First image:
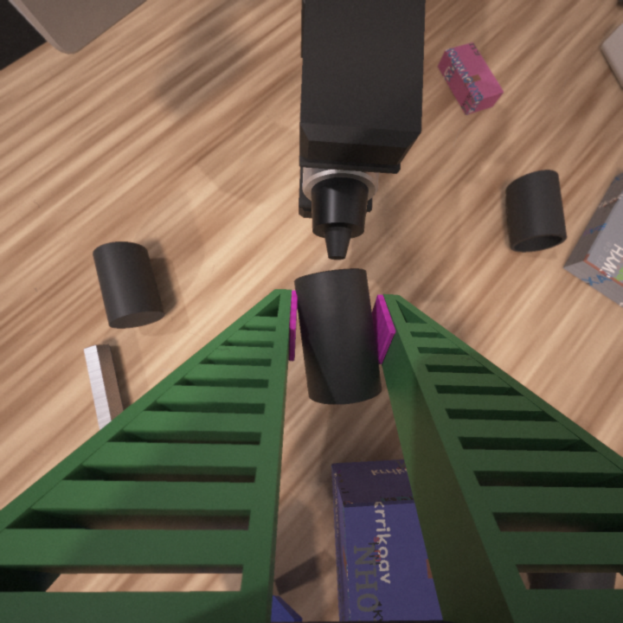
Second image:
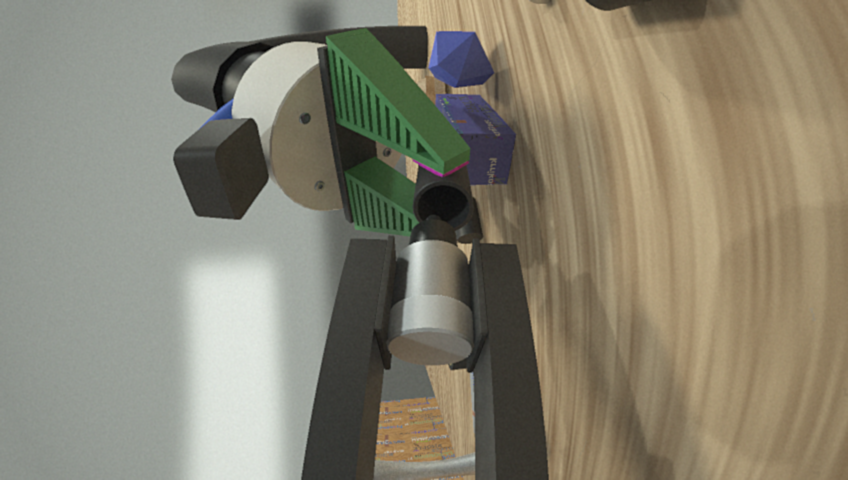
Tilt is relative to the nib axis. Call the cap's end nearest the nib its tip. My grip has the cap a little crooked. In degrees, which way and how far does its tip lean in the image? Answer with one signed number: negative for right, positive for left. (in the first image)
9.7°

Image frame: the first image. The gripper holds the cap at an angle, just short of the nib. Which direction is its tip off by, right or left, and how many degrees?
Left, 9.7 degrees

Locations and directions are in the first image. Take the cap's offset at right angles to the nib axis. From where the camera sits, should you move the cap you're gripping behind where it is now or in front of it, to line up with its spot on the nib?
In front

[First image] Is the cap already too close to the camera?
No

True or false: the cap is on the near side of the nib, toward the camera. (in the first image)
False

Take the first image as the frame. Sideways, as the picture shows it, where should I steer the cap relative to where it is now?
Further right

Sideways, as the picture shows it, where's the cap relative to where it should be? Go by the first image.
Too far left

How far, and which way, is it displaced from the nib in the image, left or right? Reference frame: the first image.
1.7 mm left
